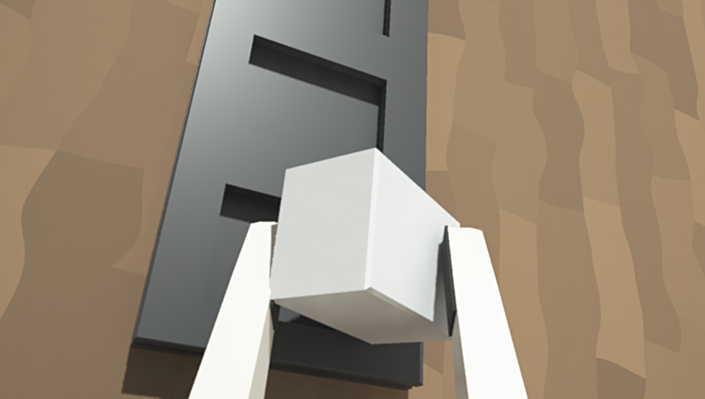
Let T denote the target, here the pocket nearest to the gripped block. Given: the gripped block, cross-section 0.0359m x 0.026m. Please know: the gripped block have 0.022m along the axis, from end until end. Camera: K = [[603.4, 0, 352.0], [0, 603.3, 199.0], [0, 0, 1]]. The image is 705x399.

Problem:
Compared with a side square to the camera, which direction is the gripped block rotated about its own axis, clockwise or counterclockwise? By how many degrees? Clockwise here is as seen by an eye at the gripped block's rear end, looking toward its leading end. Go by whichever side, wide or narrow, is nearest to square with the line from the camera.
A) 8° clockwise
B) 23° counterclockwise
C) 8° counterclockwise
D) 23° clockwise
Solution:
D

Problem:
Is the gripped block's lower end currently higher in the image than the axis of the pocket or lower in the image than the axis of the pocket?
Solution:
Lower

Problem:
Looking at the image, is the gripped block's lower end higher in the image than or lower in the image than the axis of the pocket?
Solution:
Lower

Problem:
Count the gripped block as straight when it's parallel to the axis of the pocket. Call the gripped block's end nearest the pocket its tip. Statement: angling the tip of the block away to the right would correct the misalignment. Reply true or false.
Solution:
true

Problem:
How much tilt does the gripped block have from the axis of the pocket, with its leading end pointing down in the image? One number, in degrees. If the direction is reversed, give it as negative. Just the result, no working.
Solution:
-5

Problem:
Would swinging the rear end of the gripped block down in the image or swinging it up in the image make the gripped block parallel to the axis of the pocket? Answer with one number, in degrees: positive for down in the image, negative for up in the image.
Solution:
-5
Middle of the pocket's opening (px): (299, 260)
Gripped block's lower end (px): (329, 262)
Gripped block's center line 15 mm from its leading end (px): (392, 254)
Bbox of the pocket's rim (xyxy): [202, 183, 379, 338]
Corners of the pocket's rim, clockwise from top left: (225, 183), (379, 222), (373, 338), (202, 306)
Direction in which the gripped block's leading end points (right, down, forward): [-0.84, 0.16, 0.52]
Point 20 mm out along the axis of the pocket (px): (333, 228)
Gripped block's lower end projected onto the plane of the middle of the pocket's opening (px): (310, 278)
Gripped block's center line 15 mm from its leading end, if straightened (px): (358, 237)
